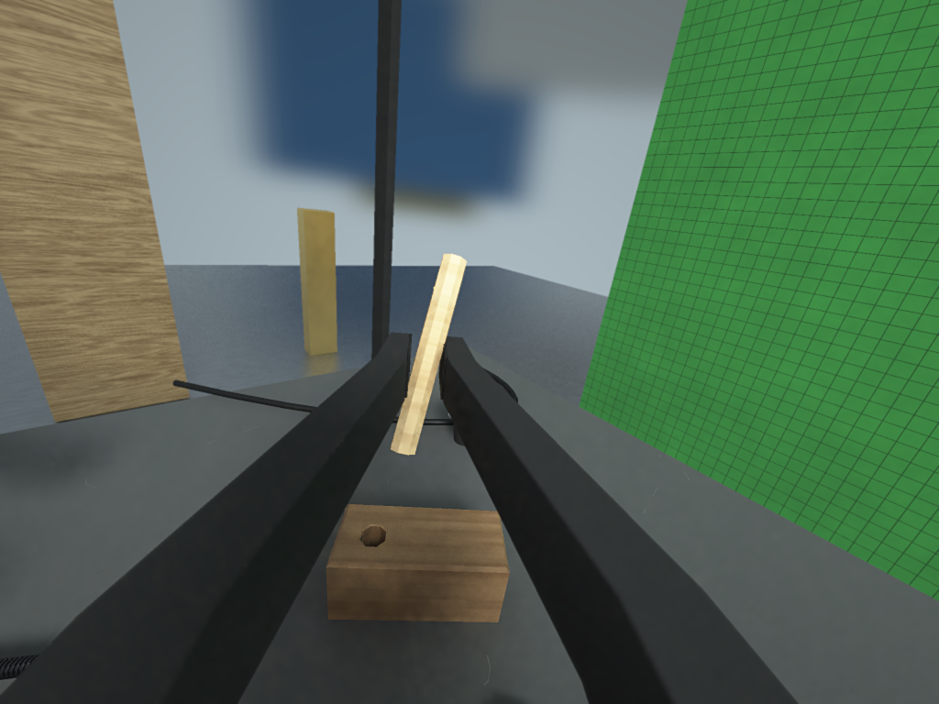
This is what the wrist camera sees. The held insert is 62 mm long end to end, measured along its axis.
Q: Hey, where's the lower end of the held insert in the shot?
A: [402, 450]
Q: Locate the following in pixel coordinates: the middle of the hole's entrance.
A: [373, 535]
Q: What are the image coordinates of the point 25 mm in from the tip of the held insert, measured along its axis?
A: [424, 371]
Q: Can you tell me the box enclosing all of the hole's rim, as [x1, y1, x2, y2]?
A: [360, 525, 386, 545]
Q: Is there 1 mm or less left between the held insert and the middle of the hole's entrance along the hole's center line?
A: no
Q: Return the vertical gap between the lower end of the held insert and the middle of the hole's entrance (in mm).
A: 42.0
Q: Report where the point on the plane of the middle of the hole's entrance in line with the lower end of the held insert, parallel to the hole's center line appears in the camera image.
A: [396, 549]
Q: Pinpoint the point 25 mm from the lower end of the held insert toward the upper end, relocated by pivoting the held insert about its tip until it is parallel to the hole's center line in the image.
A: [407, 377]
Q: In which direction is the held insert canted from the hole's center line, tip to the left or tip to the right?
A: left
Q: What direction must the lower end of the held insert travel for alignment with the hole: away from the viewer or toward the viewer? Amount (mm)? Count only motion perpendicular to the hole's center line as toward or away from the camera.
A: 6.4 mm away
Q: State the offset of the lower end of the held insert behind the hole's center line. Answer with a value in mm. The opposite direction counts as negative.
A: -6.4
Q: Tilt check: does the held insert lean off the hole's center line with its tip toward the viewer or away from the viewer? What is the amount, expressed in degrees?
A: 23 degrees toward
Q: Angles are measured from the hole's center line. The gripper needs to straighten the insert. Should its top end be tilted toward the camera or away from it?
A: toward
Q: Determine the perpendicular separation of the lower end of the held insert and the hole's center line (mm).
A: 10.4
